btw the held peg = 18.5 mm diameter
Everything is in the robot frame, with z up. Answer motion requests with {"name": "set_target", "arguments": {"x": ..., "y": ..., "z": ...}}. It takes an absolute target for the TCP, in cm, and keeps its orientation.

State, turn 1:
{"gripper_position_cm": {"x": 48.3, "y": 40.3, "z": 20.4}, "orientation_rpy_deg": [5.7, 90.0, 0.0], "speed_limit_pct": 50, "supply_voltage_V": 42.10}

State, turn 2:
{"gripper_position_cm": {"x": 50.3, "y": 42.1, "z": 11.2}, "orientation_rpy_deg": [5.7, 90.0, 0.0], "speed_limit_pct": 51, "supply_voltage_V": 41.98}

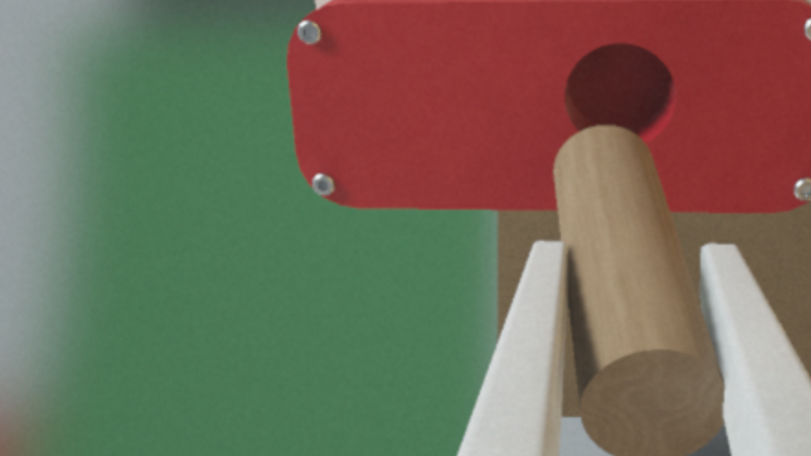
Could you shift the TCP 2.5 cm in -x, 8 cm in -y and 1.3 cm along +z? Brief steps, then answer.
Now at {"x": 50.3, "y": 42.1, "z": 11.2}
Move by {"x": -2.5, "y": -8.0, "z": 1.3}
x: 50.3 - 2.5 = 47.8
y: 42.1 - 8.0 = 34.1
z: 11.2 + 1.3 = 12.5
So: {"name": "set_target", "arguments": {"x": 47.8, "y": 34.1, "z": 12.5}}
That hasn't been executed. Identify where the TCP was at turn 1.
{"x": 48.3, "y": 40.3, "z": 20.4}
